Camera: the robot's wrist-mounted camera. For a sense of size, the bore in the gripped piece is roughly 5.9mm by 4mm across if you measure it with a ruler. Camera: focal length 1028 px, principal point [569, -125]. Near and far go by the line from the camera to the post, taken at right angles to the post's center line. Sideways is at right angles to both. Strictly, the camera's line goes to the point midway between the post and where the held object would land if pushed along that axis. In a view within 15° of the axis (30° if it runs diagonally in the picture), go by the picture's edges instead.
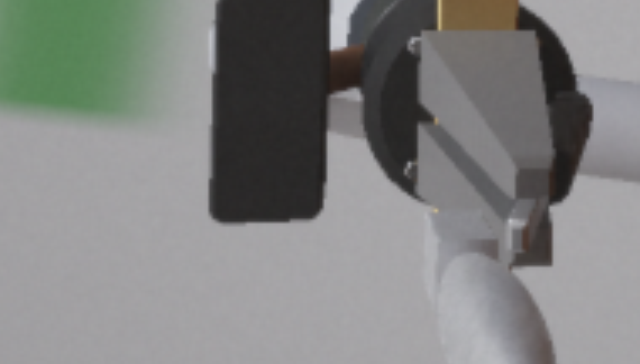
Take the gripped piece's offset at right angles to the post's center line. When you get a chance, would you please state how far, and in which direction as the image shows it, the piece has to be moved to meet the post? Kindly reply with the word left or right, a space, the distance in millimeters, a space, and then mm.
right 9.2 mm
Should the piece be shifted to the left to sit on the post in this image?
No
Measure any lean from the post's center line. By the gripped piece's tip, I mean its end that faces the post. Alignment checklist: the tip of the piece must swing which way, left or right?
right
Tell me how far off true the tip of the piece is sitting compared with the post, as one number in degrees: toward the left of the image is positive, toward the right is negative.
16°
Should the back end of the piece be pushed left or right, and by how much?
Left, 16°
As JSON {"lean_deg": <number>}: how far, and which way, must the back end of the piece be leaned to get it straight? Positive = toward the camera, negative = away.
{"lean_deg": -12}
